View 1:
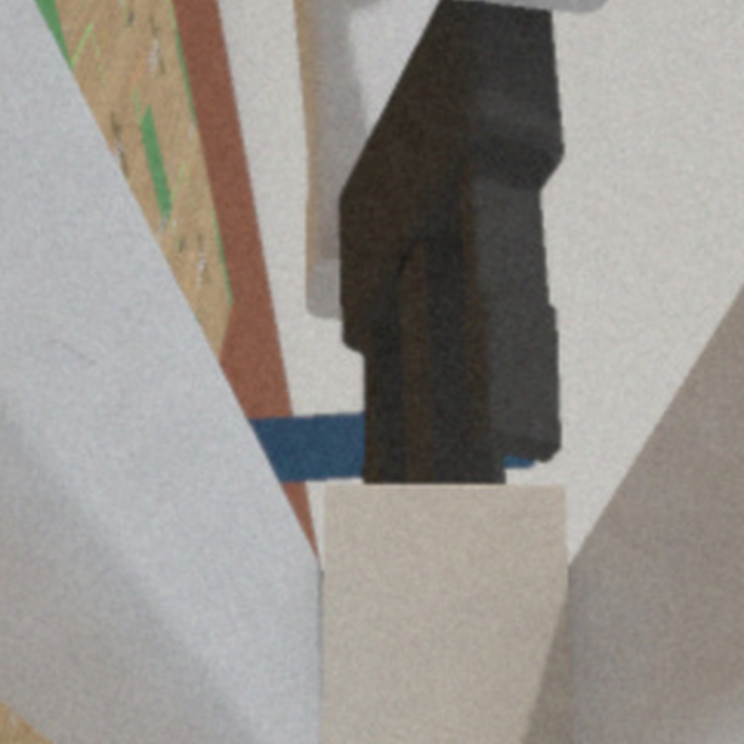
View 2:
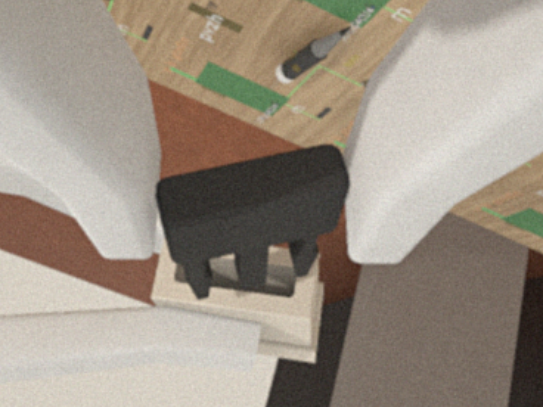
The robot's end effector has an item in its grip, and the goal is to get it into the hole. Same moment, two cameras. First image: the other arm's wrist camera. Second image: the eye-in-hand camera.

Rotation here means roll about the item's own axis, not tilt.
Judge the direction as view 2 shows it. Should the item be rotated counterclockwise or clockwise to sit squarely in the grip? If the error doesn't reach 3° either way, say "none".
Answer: Clockwise

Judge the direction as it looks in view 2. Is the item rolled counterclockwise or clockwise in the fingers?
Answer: Counterclockwise

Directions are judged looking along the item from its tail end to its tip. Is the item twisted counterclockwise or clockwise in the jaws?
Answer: Counterclockwise

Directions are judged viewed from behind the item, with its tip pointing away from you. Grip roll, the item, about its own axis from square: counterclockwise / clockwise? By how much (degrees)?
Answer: 14° counterclockwise
